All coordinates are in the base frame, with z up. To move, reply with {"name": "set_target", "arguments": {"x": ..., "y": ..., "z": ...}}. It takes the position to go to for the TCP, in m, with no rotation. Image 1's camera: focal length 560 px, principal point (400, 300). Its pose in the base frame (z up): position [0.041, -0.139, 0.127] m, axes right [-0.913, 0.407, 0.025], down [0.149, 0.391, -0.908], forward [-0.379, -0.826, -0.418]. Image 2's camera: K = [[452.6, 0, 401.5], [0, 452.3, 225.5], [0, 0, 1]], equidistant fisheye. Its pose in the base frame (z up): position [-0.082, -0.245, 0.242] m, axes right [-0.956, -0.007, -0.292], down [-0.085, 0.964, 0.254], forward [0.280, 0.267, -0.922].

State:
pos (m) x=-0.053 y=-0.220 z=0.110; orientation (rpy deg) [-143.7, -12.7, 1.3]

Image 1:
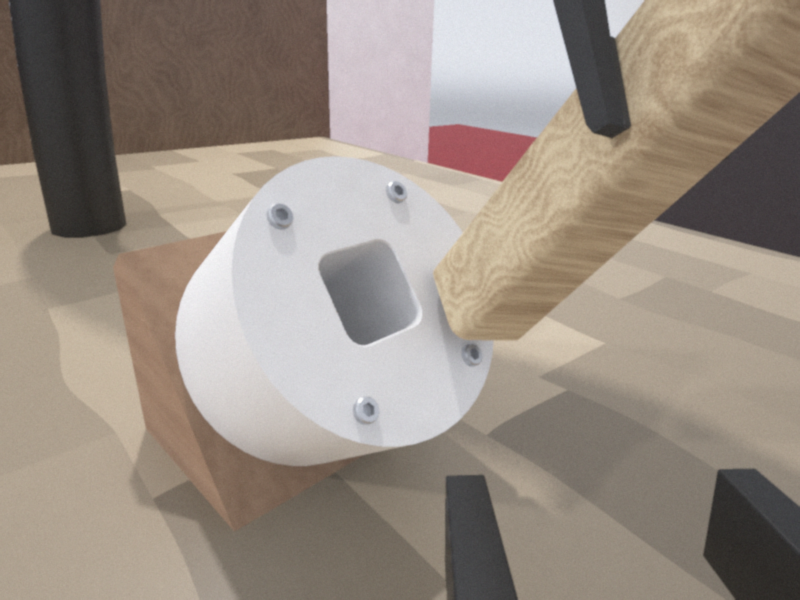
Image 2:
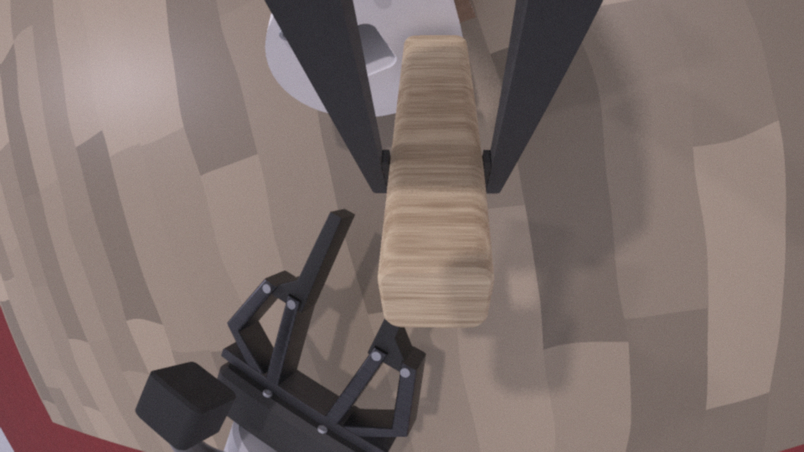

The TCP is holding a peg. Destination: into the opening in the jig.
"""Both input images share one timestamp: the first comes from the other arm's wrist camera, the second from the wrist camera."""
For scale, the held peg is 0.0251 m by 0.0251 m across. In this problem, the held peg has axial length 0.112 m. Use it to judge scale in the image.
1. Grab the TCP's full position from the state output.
x=-0.053 y=-0.220 z=0.110
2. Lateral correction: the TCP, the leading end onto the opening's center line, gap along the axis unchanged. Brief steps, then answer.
Now at x=-0.053 y=-0.220 z=0.110
Move by x=0.029 y=0.001 z=0.011
x: -0.053 + 0.029 = -0.024
y: -0.220 + 0.001 = -0.219
z: 0.110 + 0.011 = 0.121
=> {"name": "set_target", "arguments": {"x": -0.024, "y": -0.219, "z": 0.121}}
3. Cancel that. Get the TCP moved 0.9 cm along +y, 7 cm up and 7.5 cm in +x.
{"name": "set_target", "arguments": {"x": 0.022, "y": -0.211, "z": 0.180}}
